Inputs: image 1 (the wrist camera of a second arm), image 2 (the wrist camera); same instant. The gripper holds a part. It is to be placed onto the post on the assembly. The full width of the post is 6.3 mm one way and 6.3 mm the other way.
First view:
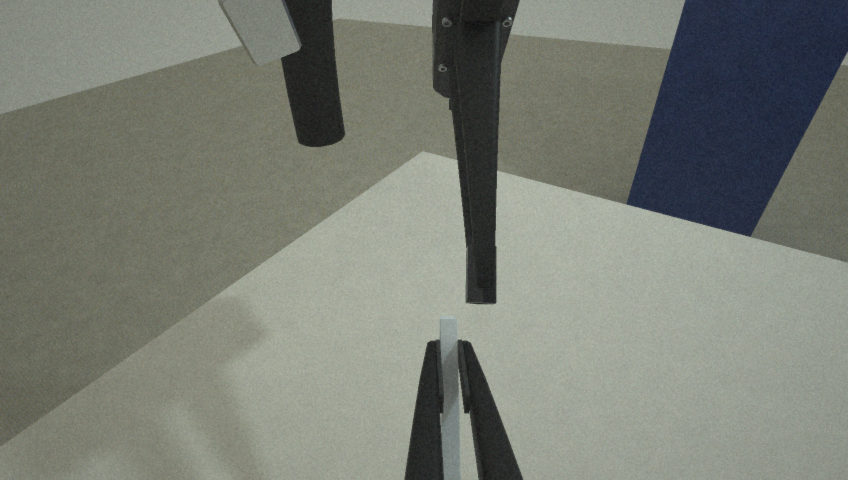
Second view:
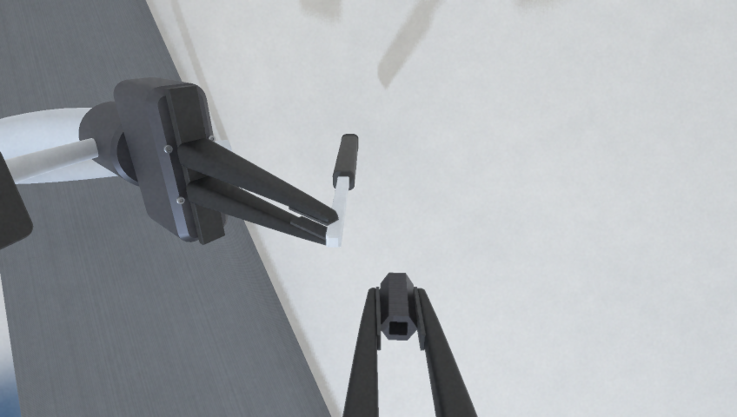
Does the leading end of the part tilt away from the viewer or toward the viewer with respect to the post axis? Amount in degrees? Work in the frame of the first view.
2° away

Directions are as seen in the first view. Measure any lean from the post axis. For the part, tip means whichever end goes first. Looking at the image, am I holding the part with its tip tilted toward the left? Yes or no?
Yes

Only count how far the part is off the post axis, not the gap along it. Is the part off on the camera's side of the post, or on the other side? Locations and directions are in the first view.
the other side

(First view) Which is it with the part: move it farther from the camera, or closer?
Move it closer to the camera, 29 mm.

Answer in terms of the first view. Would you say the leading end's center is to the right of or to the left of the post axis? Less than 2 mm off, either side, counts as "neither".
Right

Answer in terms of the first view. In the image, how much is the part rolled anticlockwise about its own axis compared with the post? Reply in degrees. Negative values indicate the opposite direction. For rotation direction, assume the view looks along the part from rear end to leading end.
0
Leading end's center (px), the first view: [480, 303]
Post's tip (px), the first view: [447, 316]
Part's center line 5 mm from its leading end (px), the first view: [480, 291]
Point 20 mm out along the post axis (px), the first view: [446, 262]
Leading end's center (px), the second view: [396, 283]
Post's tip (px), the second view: [333, 242]
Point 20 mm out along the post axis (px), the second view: [328, 270]
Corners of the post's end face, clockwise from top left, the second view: [326, 236], [339, 236], [339, 247], [327, 247]
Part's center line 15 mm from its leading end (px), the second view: [397, 309]
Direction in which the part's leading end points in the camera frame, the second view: [0.06, -0.47, 0.88]
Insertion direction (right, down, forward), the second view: [0.02, -0.43, 0.90]
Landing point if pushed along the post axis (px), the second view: [395, 273]
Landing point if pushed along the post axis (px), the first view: [481, 320]

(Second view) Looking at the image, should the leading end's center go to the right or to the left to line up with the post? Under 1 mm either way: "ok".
Left
